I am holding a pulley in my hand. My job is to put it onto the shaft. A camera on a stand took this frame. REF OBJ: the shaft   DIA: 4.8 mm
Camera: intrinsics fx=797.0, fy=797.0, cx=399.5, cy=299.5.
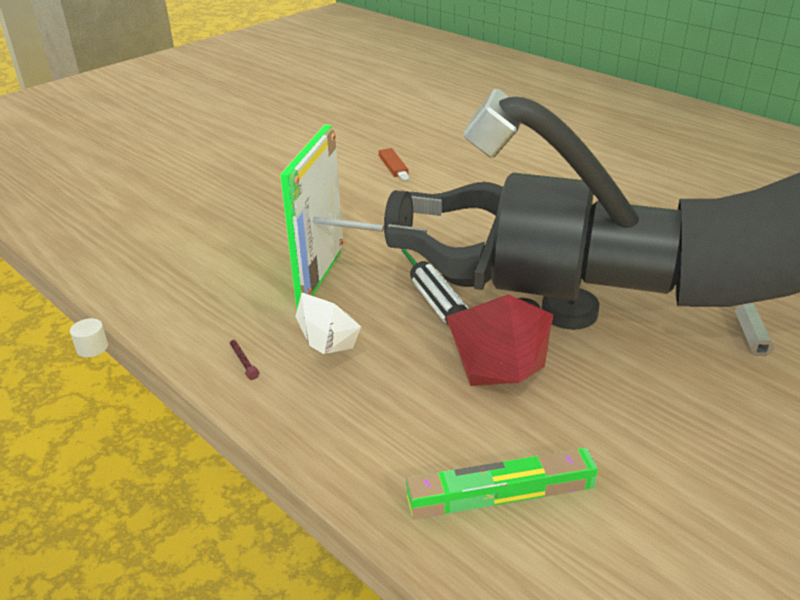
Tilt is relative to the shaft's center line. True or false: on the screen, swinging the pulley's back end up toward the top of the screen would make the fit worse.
True
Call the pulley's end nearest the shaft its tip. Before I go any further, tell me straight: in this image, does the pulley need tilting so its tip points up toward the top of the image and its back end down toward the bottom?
Yes
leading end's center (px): (392, 219)
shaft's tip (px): (383, 228)
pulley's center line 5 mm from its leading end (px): (399, 219)
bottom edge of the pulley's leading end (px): (389, 247)
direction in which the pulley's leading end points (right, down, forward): [-0.96, -0.10, 0.26]
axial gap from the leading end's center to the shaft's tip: 6 mm
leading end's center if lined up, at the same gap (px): (390, 229)
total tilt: 3 degrees
